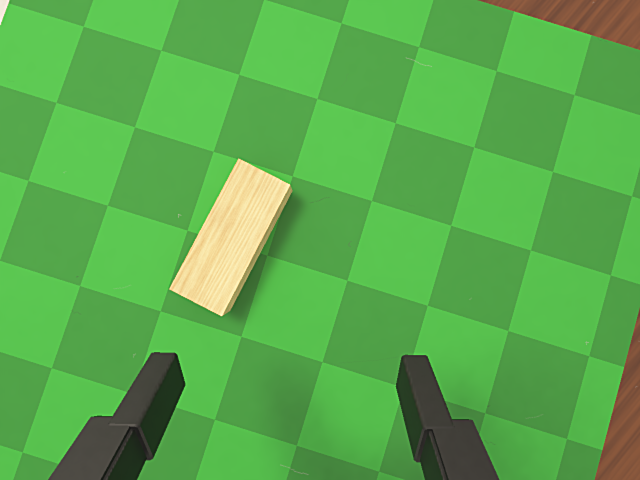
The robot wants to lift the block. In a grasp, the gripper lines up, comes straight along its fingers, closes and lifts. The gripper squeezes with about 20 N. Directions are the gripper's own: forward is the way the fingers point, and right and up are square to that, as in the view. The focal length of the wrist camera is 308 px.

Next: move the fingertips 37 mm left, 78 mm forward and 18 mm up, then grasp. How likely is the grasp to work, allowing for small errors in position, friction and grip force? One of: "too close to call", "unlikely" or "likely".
unlikely

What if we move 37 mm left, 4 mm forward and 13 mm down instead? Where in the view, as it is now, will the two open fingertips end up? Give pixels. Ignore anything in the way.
[104, 383] and [305, 385]

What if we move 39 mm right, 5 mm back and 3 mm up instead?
[281, 374] and [506, 376]

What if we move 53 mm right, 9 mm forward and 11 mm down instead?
[318, 370] and [512, 372]

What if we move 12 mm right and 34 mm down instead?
[224, 423] and [415, 425]
